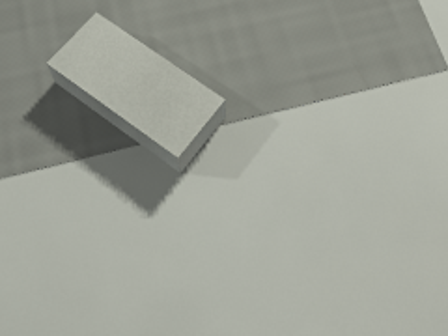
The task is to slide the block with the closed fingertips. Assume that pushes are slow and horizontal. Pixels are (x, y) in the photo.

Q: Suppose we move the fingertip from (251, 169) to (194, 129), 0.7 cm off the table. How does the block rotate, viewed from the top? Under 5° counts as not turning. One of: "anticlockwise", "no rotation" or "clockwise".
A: no rotation
